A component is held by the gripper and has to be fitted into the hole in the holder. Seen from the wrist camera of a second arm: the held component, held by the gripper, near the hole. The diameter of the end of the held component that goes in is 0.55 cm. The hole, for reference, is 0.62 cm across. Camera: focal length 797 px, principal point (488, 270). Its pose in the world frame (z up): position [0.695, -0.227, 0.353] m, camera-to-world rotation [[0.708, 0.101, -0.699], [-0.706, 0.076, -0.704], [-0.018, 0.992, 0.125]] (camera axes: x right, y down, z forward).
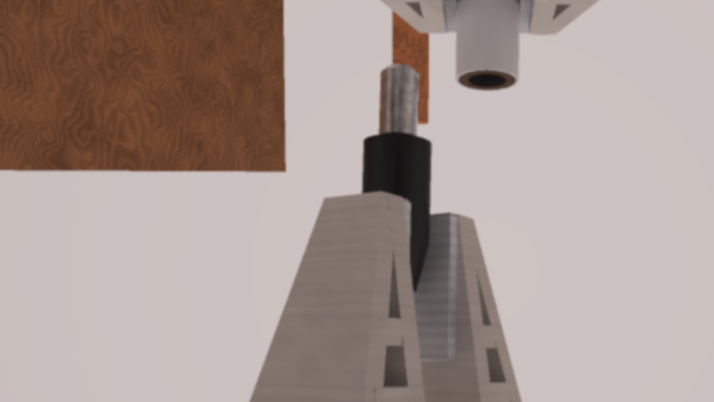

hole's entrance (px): (487, 80)
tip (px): (399, 68)
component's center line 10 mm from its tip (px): (398, 136)
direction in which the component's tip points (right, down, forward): [0.01, -0.99, 0.11]
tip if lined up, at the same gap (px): (487, 91)
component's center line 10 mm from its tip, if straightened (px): (398, 136)
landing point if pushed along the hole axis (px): (400, 56)
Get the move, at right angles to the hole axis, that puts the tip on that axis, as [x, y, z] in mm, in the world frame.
[2.4, -15.5, 2.1]
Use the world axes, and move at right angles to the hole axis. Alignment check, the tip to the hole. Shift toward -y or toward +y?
-y
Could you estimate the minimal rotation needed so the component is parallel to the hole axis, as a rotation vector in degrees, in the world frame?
[0, 0, 0]
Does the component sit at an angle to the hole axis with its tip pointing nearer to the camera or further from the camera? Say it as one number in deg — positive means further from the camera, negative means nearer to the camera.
0
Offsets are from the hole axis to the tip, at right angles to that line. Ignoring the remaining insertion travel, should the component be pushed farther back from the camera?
Yes.
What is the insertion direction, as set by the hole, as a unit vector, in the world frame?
[-0.17, -0.16, -0.97]
